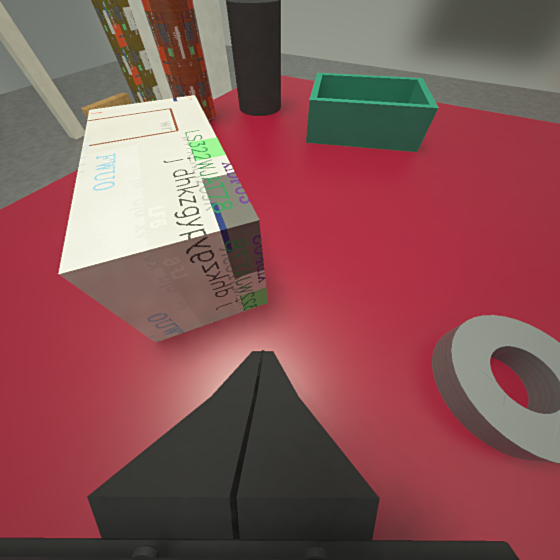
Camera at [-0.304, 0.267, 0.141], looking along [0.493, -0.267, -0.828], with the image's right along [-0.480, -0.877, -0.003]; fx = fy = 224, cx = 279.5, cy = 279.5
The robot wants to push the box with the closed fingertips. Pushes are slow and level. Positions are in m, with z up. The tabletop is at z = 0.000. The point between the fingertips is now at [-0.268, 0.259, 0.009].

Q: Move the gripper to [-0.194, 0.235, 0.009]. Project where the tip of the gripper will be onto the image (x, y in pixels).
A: [248, 256]

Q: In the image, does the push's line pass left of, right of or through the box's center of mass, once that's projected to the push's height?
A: Right of it

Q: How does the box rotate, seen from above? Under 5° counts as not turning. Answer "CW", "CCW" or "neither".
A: CCW

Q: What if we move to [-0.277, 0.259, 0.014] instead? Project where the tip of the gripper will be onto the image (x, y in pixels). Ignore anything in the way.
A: [269, 370]

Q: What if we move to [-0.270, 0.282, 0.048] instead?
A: [208, 363]
